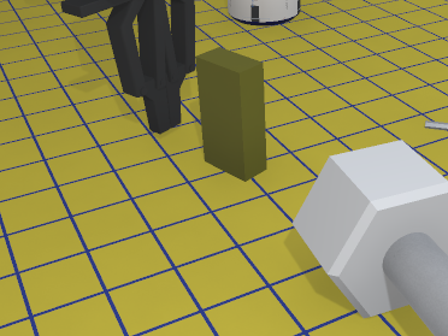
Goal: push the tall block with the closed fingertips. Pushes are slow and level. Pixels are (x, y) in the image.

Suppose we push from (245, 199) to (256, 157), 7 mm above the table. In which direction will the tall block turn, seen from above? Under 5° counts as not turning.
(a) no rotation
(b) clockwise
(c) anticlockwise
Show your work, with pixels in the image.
In the image, it goes mostly up.
The center of mass is at (232, 114). Projected to the push's height, it's at (234, 155).
The push's line passes right of the center of mass.
Pushing up, right of the center of mass, turns it counterclockwise.
Answer: c
